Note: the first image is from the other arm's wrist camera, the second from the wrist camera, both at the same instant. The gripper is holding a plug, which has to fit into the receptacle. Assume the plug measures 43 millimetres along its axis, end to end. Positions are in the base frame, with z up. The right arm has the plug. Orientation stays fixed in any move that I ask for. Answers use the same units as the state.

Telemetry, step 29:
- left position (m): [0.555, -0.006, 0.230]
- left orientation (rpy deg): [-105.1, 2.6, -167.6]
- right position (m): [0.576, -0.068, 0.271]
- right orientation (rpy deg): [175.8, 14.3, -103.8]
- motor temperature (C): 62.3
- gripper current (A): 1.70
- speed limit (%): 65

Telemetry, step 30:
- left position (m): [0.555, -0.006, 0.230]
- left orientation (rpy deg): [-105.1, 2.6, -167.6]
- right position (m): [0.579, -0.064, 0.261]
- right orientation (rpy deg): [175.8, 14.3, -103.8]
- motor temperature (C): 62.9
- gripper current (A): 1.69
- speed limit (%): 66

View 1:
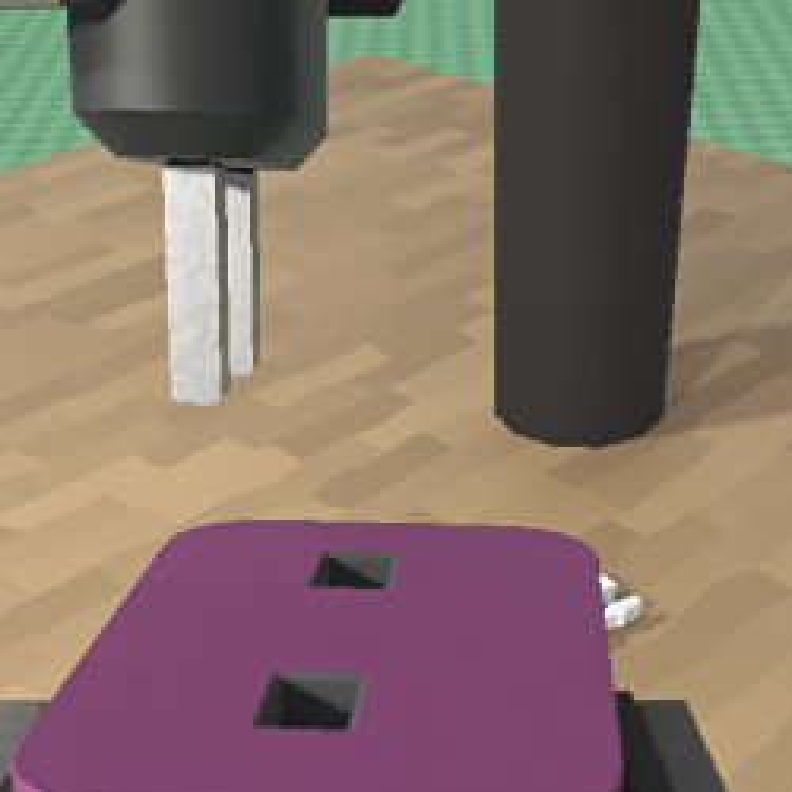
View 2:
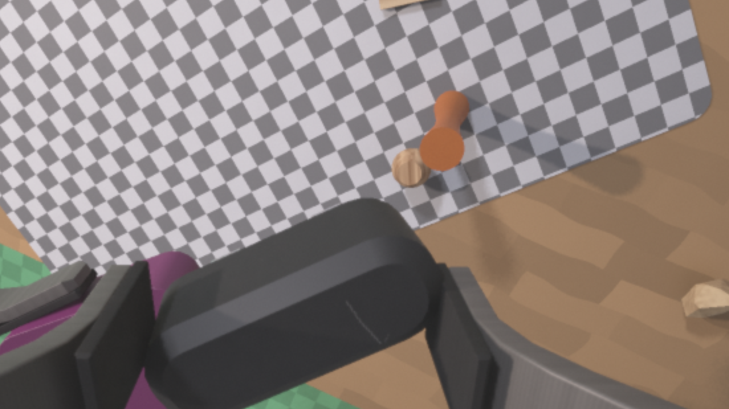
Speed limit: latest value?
66%
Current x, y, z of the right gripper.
[0.579, -0.064, 0.261]
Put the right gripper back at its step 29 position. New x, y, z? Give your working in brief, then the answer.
Now at [0.579, -0.064, 0.261]
Move by [-0.003, -0.004, 0.010]
x: 0.579 - 0.003 = 0.576
y: -0.064 - 0.004 = -0.068
z: 0.261 + 0.010 = 0.271
Answer: [0.576, -0.068, 0.271]
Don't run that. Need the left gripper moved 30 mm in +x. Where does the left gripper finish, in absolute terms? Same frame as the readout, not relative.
[0.585, -0.006, 0.230]
